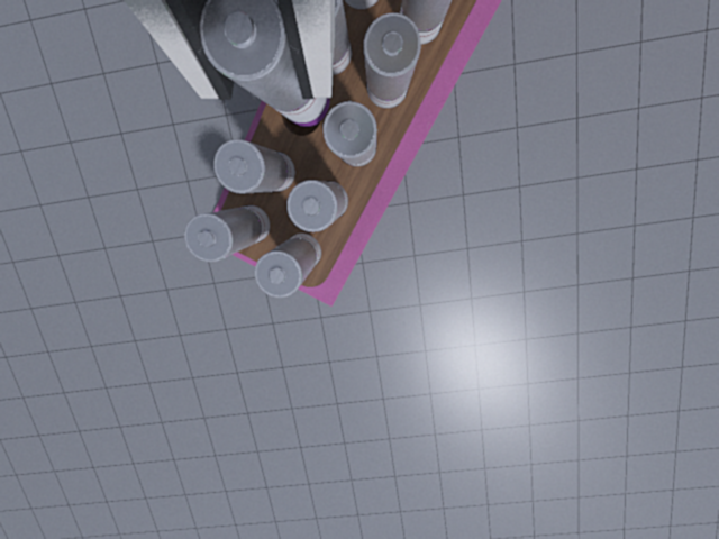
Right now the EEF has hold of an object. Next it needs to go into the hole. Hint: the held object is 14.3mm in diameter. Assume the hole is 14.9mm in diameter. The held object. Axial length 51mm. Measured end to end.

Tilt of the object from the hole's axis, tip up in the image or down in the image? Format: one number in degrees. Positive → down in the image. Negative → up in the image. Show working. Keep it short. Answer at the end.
Tip at x=306, y=100
50 mm back along its center line: x=241, y=31
If it were straight, that would be at x=246, y=27
The difference has a component of 3.7 px down in the image
At about 7.04 px/mm, that's 3.7 / 7.04 = 0.5 mm
Its back end leans asin(0.5 / 50) = 1° that way, so its tip points up in the image
Answer: -1

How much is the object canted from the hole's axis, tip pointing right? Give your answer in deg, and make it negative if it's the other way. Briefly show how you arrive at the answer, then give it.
Tip at x=306, y=100
50 mm back along its center line: x=241, y=31
If it were straight, that would be at x=246, y=27
The difference has a component of 5.1 px left
At about 6.09 px/mm, that's 5.1 / 6.09 = 0.8 mm
Its back end leans asin(0.8 / 50) = 1° that way, so its tip points right
Answer: 1

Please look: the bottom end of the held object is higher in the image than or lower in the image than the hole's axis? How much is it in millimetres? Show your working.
Tip at x=306, y=100, hole at x=301, y=114
Gap along the axis ≈ 22.0 mm
Pushed straight in, it lands at x=317, y=115
Its miss has a component of 1.1 px down in the image
Scale that way ≈ 2.96 px/mm
Offset = 1.1 / 2.96 = 0.4 mm
Answer: lower, 0.4 mm

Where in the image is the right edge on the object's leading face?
x=329, y=100

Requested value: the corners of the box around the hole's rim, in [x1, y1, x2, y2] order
[281, 91, 321, 135]

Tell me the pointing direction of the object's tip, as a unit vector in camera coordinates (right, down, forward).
[0.06, -0.25, 0.97]

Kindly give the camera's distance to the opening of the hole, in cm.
14.0 cm

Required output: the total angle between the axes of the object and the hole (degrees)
1°
